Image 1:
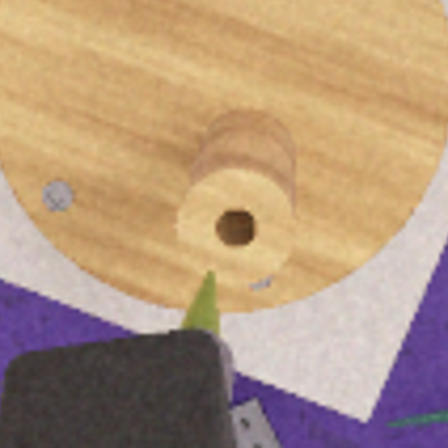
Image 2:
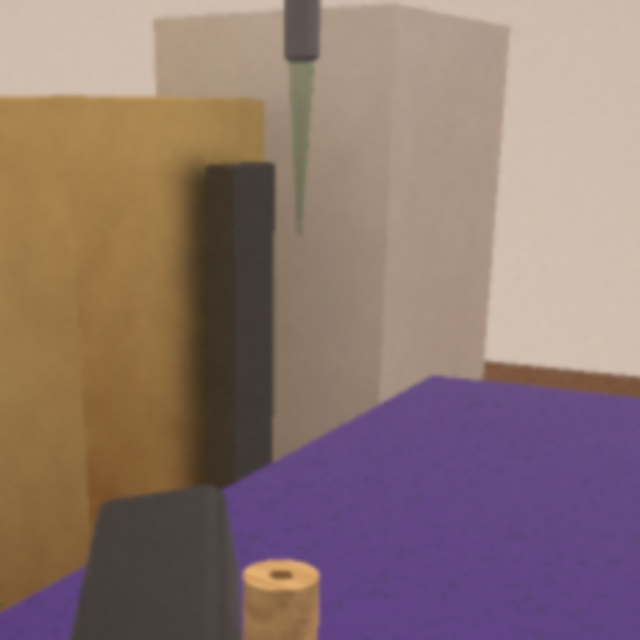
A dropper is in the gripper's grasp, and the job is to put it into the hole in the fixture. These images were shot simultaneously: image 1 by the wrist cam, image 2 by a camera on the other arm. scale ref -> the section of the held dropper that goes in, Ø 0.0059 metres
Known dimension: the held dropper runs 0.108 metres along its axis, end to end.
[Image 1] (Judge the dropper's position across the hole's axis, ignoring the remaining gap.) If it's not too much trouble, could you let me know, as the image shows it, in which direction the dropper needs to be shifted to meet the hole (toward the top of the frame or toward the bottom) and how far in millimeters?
Toward the bottom of the frame, 11.4 mm
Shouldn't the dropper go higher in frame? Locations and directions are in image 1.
No
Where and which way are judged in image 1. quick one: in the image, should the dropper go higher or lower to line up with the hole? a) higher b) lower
b
